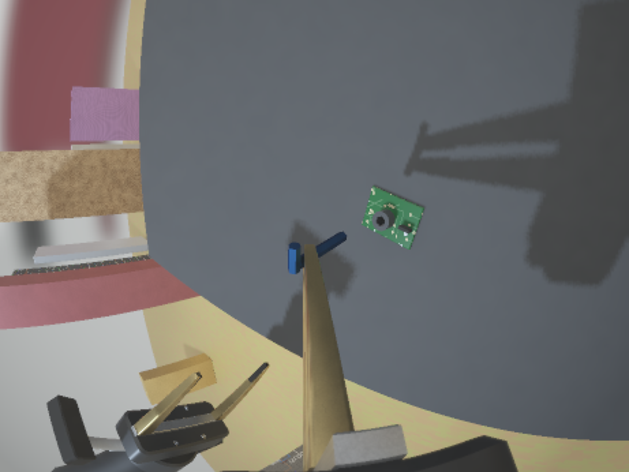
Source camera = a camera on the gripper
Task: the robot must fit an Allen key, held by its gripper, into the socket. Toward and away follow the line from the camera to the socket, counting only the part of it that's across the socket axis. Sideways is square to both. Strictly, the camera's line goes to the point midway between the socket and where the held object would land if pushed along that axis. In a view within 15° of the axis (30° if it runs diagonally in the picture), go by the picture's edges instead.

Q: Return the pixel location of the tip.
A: (343, 235)

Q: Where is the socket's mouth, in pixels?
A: (380, 221)

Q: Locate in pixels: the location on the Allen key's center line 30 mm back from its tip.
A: (304, 259)

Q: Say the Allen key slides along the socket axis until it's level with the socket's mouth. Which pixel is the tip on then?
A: (381, 221)

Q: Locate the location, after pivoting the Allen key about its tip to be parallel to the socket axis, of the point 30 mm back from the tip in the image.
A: (305, 248)

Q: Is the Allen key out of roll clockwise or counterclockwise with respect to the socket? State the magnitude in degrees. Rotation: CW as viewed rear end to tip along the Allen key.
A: Can't tell exactly from this view: probably between 25° clockwise and 17° counterclockwise. A closer look or another angle would help.

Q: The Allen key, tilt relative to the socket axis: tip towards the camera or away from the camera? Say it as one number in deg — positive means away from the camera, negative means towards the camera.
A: -8

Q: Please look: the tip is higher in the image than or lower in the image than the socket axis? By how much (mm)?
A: lower, 0.6 mm

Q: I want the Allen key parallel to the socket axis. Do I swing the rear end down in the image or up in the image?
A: up

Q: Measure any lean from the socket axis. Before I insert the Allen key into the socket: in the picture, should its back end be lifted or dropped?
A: Lifted
